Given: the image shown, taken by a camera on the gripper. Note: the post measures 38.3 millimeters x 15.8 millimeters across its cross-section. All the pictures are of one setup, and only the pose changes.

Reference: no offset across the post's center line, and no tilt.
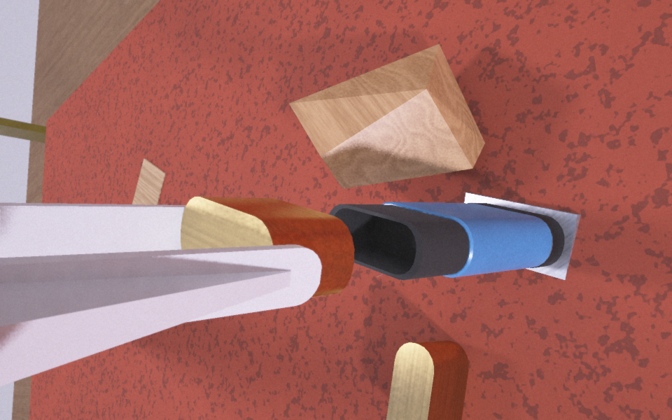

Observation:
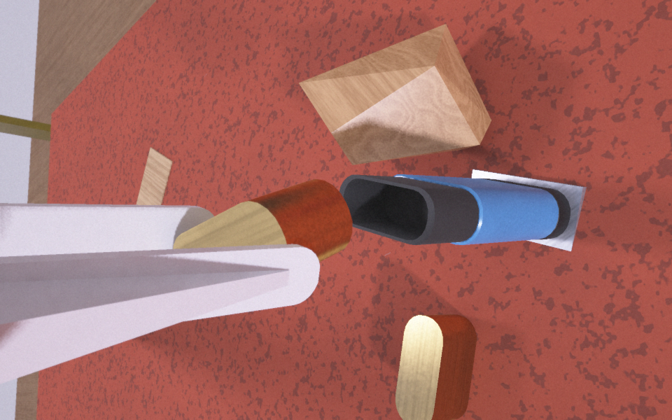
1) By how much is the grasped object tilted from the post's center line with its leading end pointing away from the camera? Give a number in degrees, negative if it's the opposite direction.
9
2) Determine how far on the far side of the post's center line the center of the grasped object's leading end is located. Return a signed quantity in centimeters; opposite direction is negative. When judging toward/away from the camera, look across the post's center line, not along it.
0.18
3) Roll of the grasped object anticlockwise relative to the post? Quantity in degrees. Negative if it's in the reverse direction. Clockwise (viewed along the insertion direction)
27
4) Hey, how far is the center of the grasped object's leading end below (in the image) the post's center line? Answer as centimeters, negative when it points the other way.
0.55
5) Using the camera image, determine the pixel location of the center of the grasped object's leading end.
(290, 230)
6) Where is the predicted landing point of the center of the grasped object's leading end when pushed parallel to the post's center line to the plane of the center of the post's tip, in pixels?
(377, 227)
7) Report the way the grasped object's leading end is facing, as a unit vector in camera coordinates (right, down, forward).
[0.61, -0.25, 0.75]

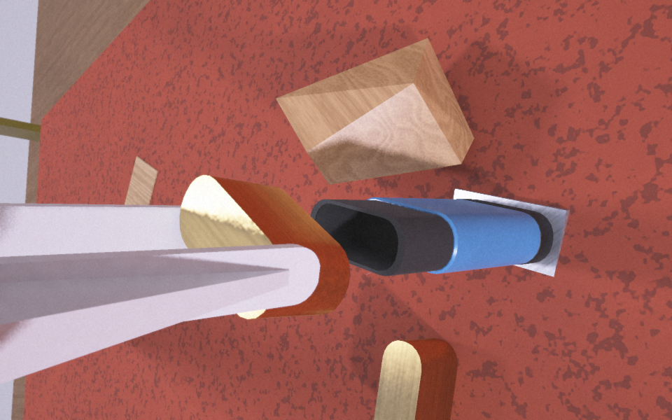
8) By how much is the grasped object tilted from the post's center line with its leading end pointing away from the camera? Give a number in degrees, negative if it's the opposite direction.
6
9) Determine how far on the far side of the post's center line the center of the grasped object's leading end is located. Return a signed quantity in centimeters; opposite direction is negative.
0.06
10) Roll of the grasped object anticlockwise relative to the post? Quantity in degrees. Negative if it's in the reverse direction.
-21
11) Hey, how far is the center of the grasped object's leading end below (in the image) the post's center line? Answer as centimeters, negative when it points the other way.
0.24
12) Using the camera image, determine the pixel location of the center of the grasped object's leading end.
(295, 247)
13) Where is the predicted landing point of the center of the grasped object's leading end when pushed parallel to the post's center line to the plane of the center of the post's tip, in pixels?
(351, 244)
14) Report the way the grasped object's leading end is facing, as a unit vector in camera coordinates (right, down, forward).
[0.68, 0.09, 0.73]

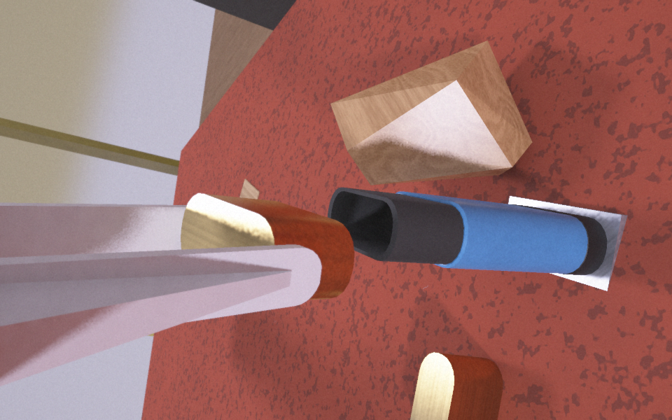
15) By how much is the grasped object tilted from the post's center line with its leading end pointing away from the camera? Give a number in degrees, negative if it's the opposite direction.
15
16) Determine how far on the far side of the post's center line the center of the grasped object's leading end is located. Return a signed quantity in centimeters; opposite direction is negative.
-0.15
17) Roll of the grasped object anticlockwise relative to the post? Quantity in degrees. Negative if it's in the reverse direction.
-2
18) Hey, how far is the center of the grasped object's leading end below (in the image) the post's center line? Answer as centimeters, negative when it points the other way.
0.75
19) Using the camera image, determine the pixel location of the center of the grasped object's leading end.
(299, 246)
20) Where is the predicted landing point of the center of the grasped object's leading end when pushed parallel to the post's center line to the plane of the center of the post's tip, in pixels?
(359, 250)
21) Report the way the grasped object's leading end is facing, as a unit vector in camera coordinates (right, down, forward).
[0.74, 0.07, 0.67]

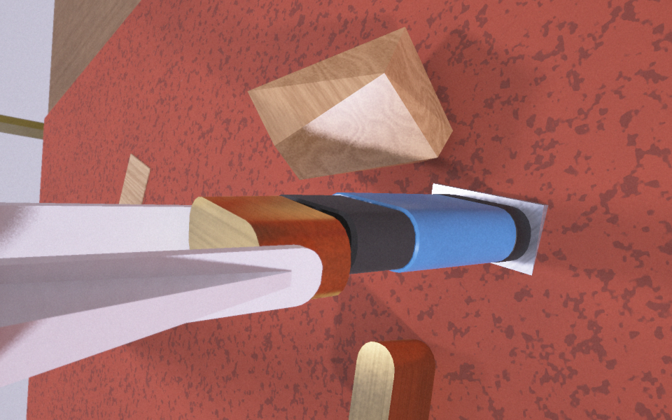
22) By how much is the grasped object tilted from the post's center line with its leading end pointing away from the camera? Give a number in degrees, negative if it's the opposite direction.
-5
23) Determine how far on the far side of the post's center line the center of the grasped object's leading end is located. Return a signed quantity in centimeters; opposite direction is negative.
-0.49
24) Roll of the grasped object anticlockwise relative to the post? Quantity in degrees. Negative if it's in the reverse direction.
-2
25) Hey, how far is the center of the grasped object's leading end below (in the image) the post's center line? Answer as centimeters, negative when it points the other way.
0.25
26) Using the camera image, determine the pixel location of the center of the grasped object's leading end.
(303, 242)
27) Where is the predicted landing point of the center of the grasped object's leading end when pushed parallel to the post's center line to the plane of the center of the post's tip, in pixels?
(320, 241)
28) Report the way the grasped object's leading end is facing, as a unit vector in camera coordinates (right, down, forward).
[0.82, -0.03, 0.57]

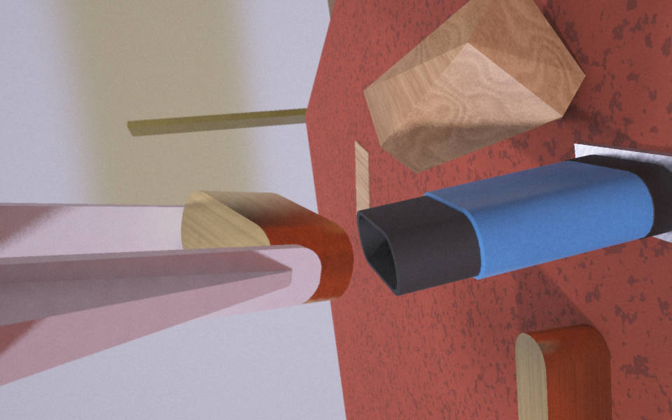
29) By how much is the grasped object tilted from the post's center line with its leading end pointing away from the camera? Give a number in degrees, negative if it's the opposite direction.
34
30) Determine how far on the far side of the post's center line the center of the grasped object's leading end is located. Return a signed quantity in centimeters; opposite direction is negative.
-0.16
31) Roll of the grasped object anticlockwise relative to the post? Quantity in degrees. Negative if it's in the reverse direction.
-9
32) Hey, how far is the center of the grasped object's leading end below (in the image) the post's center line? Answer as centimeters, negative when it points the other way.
-0.61
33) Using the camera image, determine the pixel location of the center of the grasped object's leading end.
(299, 243)
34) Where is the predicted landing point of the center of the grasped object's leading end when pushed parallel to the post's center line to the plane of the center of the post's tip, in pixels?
(371, 226)
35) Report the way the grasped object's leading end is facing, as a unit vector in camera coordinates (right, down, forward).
[0.75, 0.00, 0.66]

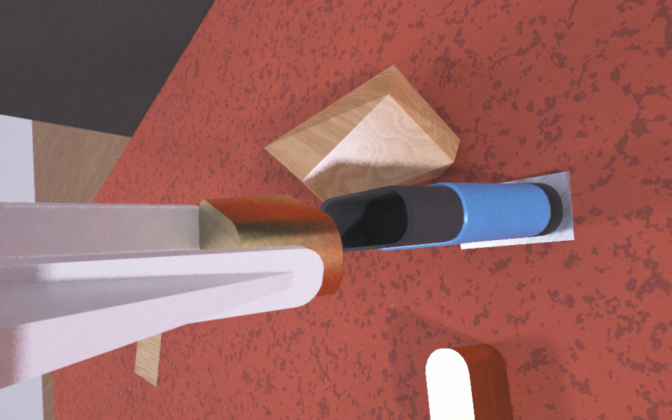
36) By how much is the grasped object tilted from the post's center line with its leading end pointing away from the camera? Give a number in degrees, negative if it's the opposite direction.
-16
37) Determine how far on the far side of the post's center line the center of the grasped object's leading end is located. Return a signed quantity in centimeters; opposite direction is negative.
-0.25
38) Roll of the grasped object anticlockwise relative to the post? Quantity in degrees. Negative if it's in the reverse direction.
-17
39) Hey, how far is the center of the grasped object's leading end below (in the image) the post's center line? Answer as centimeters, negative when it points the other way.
0.42
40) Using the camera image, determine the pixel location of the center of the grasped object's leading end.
(306, 240)
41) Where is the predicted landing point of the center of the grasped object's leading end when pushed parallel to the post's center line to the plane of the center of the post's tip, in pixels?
(368, 236)
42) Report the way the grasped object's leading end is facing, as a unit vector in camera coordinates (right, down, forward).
[0.90, -0.07, 0.43]

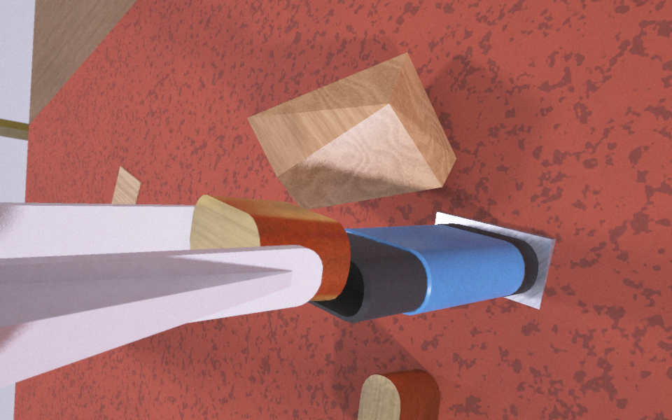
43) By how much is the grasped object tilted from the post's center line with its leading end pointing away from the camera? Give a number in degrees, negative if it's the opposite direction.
-7
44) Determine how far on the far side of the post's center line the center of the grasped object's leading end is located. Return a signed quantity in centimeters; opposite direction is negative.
-0.17
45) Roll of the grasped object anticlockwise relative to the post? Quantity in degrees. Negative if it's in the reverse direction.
0
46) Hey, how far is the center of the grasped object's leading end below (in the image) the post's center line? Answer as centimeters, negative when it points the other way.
-0.74
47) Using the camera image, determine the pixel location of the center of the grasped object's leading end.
(303, 247)
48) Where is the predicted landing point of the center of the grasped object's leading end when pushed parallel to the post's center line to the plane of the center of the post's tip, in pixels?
(319, 246)
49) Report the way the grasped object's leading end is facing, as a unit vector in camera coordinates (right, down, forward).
[0.83, 0.07, 0.56]
